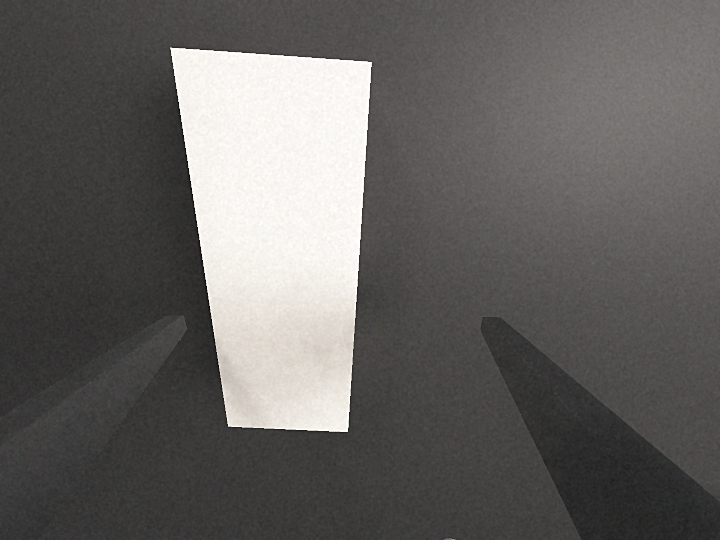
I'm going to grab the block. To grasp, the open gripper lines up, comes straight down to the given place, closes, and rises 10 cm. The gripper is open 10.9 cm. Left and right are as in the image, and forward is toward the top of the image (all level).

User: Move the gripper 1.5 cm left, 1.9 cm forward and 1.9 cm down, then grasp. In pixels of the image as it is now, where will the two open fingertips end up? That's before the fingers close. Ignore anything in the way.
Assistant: (163, 255) and (434, 256)

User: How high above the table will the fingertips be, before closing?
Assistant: 2.9 cm

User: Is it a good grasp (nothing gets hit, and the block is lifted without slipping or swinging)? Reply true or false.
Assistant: true
